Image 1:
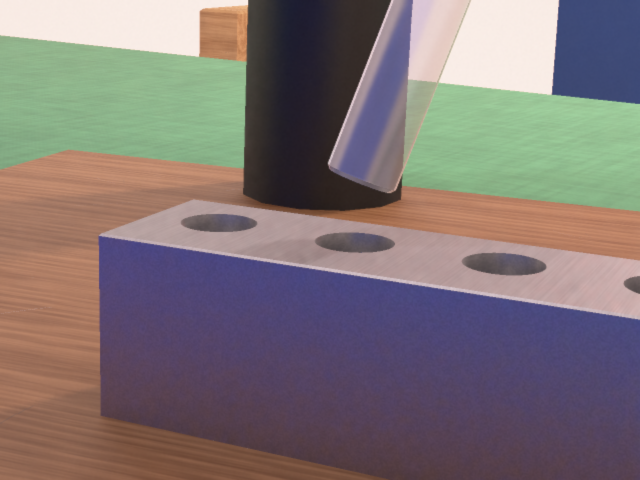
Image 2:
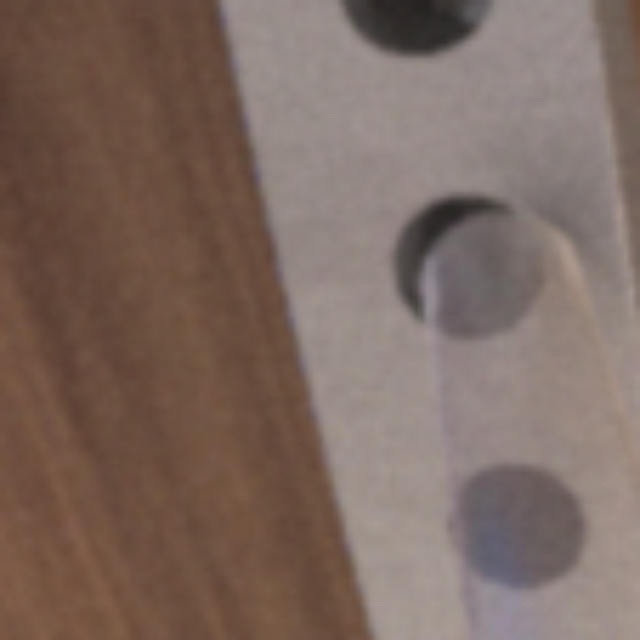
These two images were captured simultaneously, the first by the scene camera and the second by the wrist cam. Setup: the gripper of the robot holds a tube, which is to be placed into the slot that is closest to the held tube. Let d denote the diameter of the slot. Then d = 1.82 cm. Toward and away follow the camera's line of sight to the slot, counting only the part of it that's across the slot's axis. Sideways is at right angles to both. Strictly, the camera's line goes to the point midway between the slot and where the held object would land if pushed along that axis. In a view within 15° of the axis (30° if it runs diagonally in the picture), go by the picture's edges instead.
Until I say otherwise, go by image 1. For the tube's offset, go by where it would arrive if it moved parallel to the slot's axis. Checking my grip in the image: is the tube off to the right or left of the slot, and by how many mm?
Right, 1 mm
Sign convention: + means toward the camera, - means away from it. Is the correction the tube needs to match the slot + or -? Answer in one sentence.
The correction is +.
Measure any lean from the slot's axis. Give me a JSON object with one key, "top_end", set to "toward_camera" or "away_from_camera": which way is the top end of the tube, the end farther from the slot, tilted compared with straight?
{"top_end": "away_from_camera"}
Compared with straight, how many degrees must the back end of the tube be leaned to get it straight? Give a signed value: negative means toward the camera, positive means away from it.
-7°
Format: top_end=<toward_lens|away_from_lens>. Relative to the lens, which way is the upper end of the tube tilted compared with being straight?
top_end=away_from_lens
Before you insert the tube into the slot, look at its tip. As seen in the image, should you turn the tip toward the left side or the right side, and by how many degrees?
The right side, 19 degrees
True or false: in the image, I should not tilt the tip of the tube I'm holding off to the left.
True
